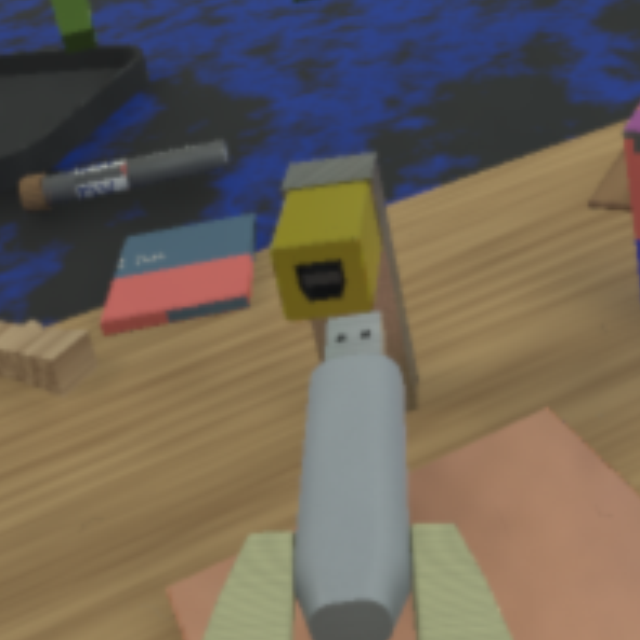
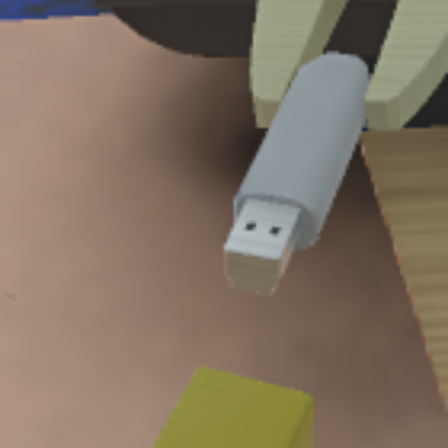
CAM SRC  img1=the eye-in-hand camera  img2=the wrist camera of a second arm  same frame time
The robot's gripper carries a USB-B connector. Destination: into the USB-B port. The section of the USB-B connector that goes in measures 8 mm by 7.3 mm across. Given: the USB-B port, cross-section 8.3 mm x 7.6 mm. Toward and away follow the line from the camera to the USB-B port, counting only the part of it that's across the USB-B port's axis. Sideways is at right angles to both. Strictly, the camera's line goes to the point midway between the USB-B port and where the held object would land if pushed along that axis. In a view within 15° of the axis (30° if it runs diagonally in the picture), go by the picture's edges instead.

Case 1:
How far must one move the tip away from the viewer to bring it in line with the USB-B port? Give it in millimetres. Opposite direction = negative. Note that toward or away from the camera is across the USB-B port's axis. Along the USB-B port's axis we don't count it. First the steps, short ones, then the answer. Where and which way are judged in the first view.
The first view: tip at (358, 335), USB-B port at (321, 281)
The second view: tip at (251, 273), USB-B port at (255, 419)
Let g be the gap along the axis, d the offset away from the first view's camera, and s the offset to the right in the first view
s ≈ 7.3 mm
In the first view it looks 6.6 mm out along the axis: 0.54 g + 0.84 d - 0.03 s = 6.6
In the second view it looks 17.7 mm out along the axis: 0.76 g - 0.52 d - 0.4 s = 17.7
Solving: g = 22.7 mm, d = -6.5 mm
Answer: 6.5
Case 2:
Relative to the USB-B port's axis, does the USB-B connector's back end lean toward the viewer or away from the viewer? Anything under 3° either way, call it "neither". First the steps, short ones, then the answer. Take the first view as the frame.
If it were straight, the USB-B connector would be seen about 35° from end-on
It's seen about 34° from end-on
Its back end leans 35 - 34 = 1° toward the viewer, so its tip points away from the viewer
Answer: neither
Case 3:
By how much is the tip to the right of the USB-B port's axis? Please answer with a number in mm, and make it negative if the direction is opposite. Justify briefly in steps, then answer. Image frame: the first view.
Tip at (358, 335), USB-B port at (321, 281)
Gap along the axis ≈ 22.9 mm
Pushed straight in, it lands at (369, 256)
Its miss has a component of 42.9 px to the right
Scale that way ≈ 5.88 px/mm
Offset = 42.9 / 5.88 = 7.3 mm
Answer: 7.3
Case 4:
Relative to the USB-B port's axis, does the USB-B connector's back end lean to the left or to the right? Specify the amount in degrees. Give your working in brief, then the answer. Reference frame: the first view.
Tip at (358, 335)
50 mm back along its center line: (351, 602)
If it were straight, that would be at (319, 605)
The difference has a component of 31.2 px to the right
At about 9.28 px/mm, that's 31.2 / 9.28 = 3.4 mm
Its back end leans asin(3.4 / 50) = 4° that way, so its tip points to the left
Answer: Right, 4°
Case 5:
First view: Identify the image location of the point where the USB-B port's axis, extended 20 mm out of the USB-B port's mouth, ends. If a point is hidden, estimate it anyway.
(306, 350)
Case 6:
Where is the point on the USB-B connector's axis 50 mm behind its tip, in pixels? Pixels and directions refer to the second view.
(337, 82)
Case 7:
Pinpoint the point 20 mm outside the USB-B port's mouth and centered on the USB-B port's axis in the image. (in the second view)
(305, 321)
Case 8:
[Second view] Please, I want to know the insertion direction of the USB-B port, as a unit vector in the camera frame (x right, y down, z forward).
[-0.33, 0.62, -0.72]
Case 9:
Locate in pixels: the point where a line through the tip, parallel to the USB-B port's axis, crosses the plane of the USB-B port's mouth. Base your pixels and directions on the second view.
(189, 382)
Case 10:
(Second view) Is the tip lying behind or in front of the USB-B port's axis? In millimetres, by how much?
In front, 0.4 mm
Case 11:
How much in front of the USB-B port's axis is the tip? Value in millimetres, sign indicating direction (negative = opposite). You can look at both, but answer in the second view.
0.4
